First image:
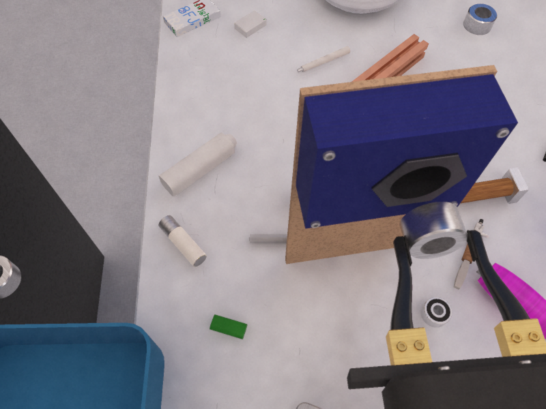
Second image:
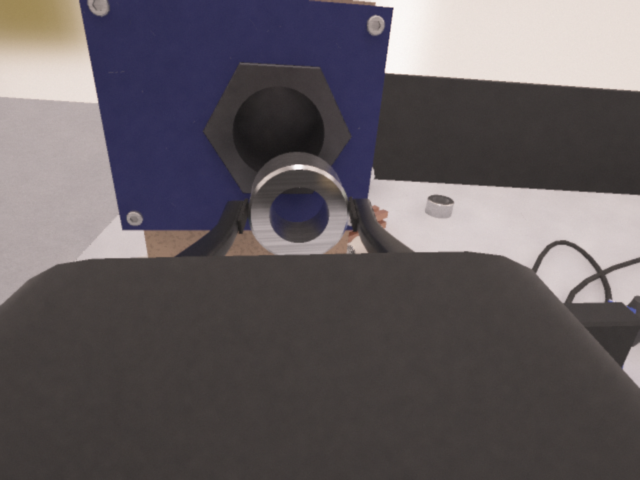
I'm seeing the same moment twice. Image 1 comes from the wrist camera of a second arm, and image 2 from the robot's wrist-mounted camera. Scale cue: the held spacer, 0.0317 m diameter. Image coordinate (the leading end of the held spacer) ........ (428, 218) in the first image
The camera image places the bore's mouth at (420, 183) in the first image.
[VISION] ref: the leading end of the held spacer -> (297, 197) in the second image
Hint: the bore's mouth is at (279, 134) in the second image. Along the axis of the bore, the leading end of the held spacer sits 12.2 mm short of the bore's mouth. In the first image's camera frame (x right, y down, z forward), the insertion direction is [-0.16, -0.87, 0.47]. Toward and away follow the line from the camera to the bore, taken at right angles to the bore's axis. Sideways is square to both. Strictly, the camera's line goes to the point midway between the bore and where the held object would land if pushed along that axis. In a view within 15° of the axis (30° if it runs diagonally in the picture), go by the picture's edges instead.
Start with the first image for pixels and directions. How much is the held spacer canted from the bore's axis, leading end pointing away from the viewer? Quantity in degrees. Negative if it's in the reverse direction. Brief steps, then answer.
If it were straight, the held spacer would be seen about 68° from end-on
It's seen about 62° from end-on
Its rear end leans 68 - 62 = 6° toward the viewer, so its leading end points away from the viewer
So: 6
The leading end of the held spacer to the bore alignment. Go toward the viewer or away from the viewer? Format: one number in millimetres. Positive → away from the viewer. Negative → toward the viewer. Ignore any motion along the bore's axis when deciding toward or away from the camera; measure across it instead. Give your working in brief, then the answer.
The first image: leading end at (428, 218), bore at (420, 183)
The second image: leading end at (297, 197), bore at (279, 134)
Let g be the gap along the axis, d the offset away from the first image's camera, and s the offset to the right in the first image
s ≈ -2.1 mm
In the first image it looks 19.5 mm out along the axis: 0.9 g + 0.45 d = 19.5
In the second image it looks 21.7 mm out along the axis: 0.27 g + 0.93 d - 0.25 s = 21.7
Solving: g = 12.0 mm, d = 19.3 mm
So: -19.3
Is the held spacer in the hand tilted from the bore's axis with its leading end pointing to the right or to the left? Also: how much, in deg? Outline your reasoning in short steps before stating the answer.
Leading end at (428, 218)
10 mm back along its center line: (433, 233)
If it were straight, that would be at (434, 234)
The difference has a component of 0.1 px to the left
At about 1.95 px/mm, that's 0.1 / 1.95 = 0.1 mm
Its rear end leans asin(0.1 / 10) = 1° that way, so its leading end points to the right
So: Right, 1°
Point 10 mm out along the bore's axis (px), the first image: (426, 199)
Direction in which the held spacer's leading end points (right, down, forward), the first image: [-0.12, -0.83, 0.54]
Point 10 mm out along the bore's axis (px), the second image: (280, 143)
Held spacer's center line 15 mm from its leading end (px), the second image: (299, 213)
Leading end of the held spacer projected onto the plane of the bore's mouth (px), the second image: (294, 184)
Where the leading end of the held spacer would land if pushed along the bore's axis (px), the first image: (421, 199)
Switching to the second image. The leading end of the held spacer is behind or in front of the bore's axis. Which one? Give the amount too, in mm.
Behind, 19.2 mm
